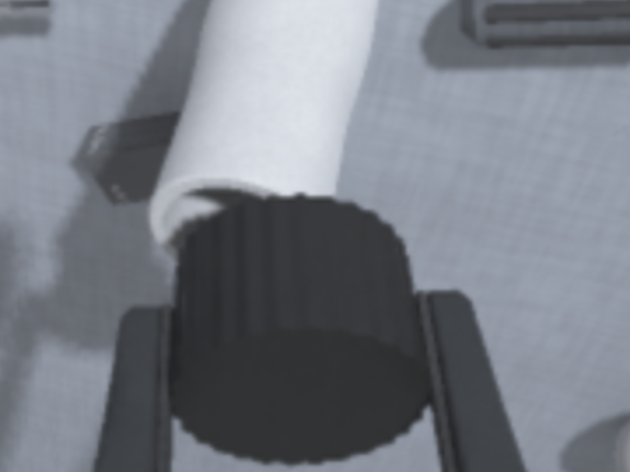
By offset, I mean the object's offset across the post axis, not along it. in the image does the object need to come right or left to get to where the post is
left
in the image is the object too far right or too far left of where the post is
too far right
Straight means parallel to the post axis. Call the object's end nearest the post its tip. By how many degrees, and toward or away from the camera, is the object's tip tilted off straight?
3 degrees, away from the camera.
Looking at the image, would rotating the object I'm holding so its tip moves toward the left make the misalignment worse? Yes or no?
Yes
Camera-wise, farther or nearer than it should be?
Nearer
